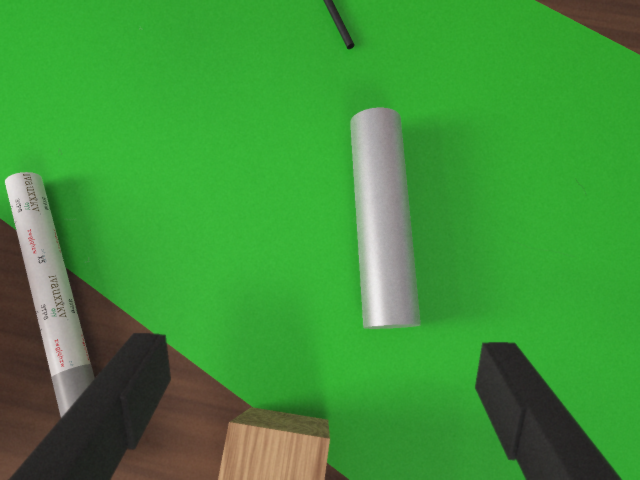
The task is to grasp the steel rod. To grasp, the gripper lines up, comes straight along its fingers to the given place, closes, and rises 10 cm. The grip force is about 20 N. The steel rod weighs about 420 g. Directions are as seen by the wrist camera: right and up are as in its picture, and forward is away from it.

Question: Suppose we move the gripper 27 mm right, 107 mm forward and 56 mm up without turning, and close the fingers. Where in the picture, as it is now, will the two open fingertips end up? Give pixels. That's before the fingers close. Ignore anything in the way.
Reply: (305, 176) and (455, 179)

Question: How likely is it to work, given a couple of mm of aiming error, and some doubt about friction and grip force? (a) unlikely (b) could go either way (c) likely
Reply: a

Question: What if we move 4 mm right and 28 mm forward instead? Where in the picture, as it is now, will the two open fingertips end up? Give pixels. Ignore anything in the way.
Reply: (215, 331) and (457, 337)

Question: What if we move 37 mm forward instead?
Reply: (209, 325) and (435, 331)
